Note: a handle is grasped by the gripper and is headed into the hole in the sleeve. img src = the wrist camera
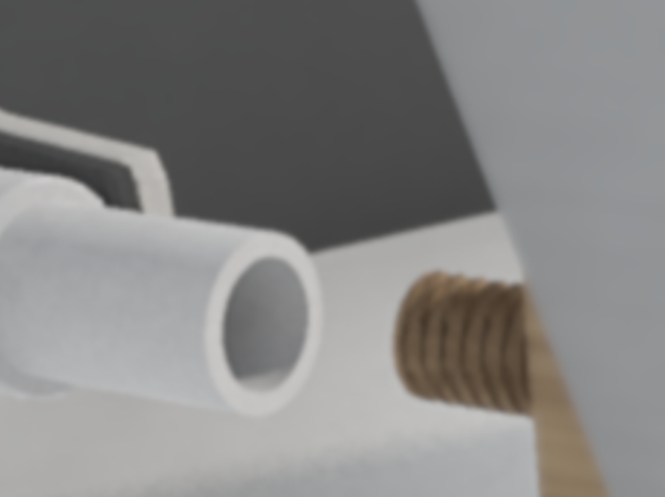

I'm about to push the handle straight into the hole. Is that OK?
Not yet. Move the handle 1.0 mm down in the image and 3.5 mm farther from the camera. Then push it straight in.
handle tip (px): [426, 334]
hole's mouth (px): [266, 325]
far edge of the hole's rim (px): [308, 331]
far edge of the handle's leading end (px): [459, 340]
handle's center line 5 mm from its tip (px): [501, 347]
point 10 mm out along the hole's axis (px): [405, 348]
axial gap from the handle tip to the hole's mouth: 13.4 mm
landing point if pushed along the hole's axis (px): [233, 303]
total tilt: 0.0°
